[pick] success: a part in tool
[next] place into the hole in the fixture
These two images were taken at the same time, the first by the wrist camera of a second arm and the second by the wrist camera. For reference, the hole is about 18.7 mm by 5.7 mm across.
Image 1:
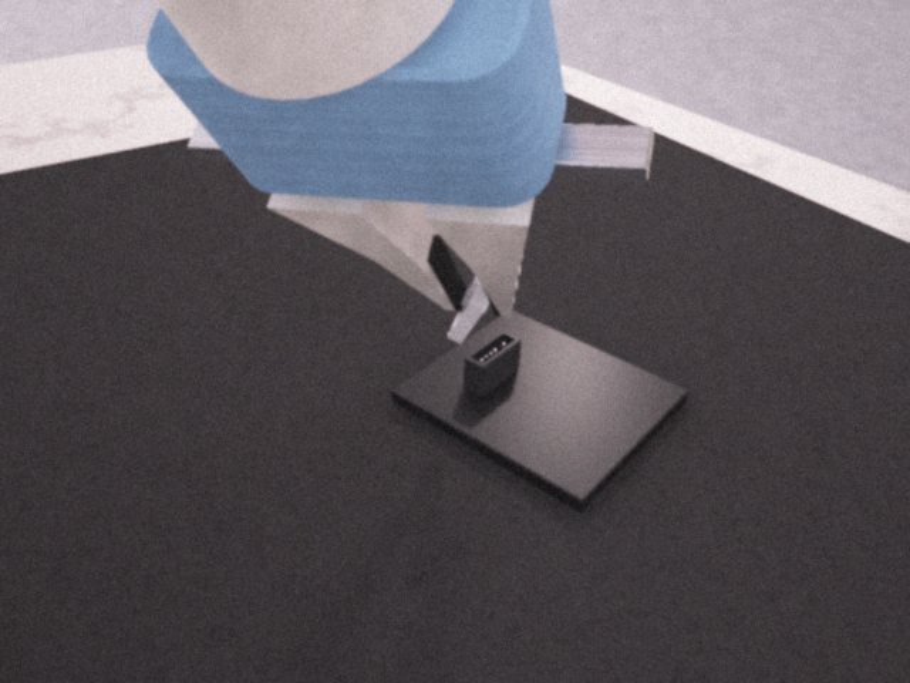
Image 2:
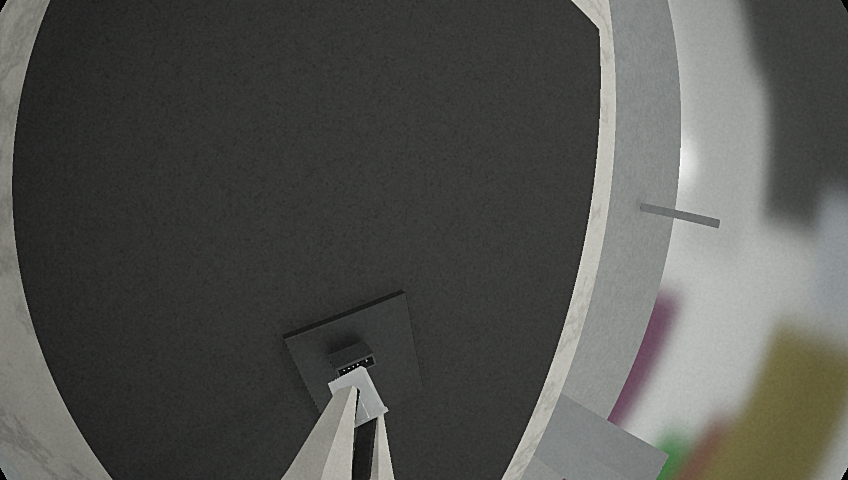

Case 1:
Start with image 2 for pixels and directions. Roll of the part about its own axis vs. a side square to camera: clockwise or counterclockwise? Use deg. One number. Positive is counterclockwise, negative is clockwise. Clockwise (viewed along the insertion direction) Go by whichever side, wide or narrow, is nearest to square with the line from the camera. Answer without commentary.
+22

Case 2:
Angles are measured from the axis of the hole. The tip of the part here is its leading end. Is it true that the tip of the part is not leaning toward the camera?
No

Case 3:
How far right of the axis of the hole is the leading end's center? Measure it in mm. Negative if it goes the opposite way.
-6.3

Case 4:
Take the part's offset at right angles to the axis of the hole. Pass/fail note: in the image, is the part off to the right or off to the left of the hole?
Off to the left

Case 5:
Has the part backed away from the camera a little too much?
No

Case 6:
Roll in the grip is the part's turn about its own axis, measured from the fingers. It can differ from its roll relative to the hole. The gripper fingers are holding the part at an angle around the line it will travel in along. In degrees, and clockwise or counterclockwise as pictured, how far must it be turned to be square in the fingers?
3 degrees, counterclockwise

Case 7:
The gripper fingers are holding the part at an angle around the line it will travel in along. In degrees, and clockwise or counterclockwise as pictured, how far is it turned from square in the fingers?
3 degrees, clockwise

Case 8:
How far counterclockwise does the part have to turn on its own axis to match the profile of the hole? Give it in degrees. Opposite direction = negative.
-24
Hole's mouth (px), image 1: [493, 348]
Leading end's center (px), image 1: [462, 321]
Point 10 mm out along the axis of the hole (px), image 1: [494, 324]
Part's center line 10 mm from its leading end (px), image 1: [473, 305]
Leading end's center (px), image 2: [346, 375]
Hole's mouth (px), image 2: [356, 367]
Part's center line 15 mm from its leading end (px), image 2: [359, 405]
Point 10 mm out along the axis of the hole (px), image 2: [364, 378]
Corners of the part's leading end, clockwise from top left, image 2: [327, 383], [360, 365], [365, 367], [333, 384]
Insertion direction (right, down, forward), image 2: [-0.54, -0.22, 0.81]
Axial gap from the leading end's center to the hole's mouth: 11.5 mm
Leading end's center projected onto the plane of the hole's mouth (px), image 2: [338, 361]
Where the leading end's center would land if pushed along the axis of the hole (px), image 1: [461, 348]

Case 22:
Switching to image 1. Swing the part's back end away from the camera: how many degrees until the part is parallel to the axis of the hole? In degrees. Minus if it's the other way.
+22

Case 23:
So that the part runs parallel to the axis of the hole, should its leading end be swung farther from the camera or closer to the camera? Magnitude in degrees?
22 degrees closer
